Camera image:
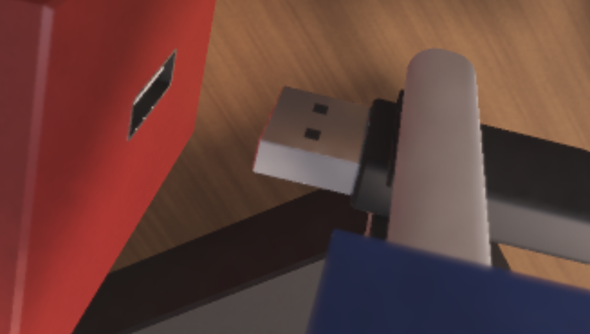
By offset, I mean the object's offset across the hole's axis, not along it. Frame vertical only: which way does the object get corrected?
Toward the top
